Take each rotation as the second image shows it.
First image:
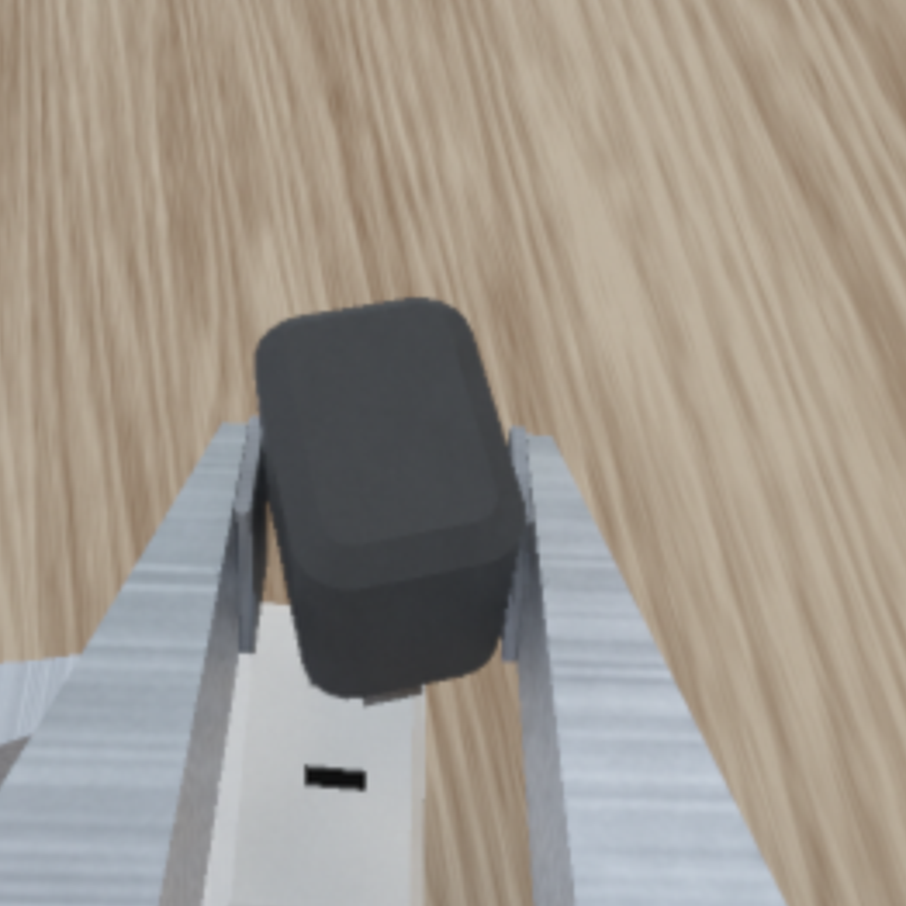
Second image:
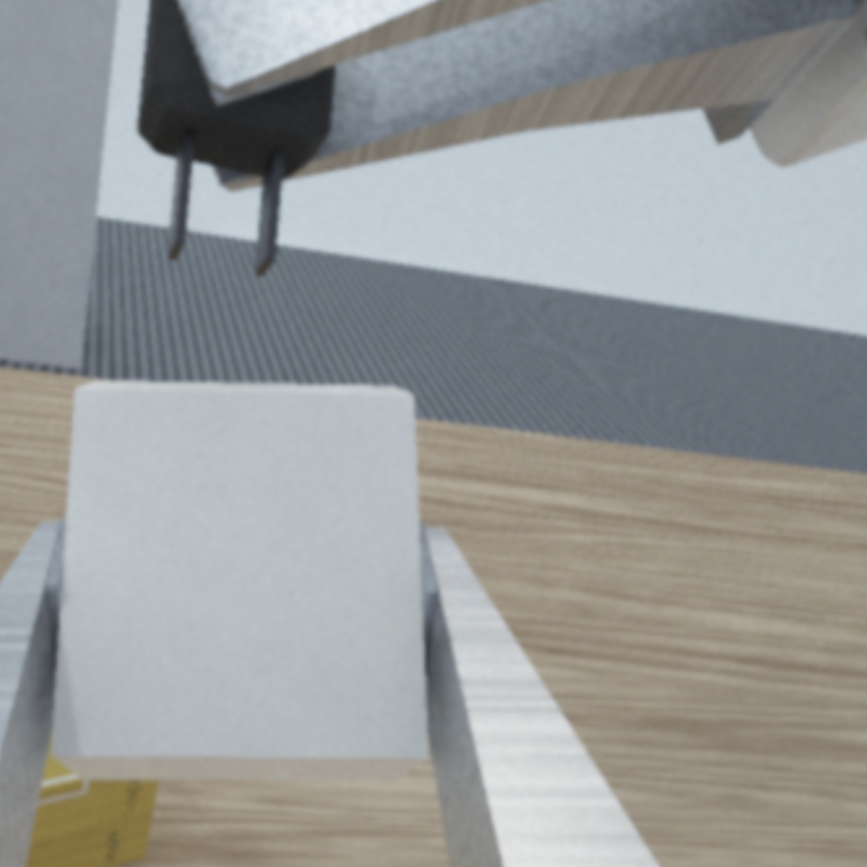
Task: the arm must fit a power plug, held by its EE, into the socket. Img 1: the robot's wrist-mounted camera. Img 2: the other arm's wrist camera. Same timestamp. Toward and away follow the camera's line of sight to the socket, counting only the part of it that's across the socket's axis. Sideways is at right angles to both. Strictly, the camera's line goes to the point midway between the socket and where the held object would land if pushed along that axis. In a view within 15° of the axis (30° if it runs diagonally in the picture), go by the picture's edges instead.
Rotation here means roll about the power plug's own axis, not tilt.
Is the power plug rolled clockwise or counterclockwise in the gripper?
clockwise
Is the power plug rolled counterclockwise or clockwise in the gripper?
clockwise
